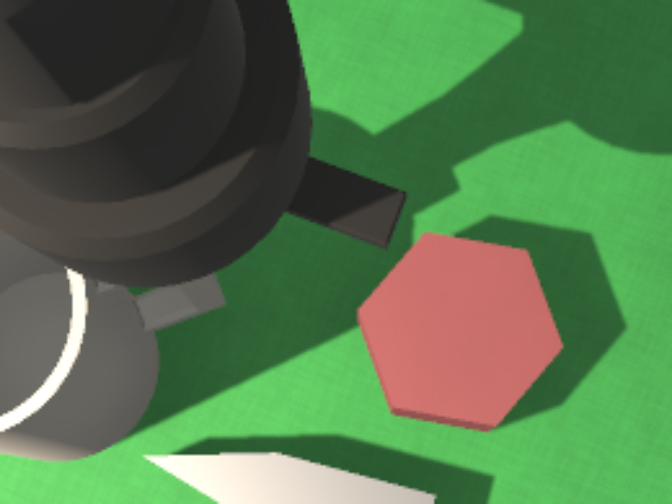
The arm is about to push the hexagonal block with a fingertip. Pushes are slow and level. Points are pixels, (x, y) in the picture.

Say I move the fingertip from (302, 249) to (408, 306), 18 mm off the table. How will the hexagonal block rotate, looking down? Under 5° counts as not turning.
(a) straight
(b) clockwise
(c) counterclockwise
a
